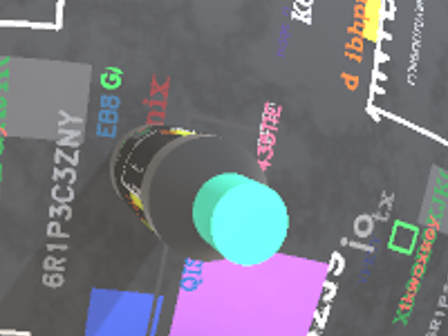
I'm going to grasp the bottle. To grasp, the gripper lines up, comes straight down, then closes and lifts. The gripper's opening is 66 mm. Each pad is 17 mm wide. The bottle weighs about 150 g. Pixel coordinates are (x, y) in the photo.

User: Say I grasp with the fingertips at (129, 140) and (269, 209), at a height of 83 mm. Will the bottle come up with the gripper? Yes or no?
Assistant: Yes
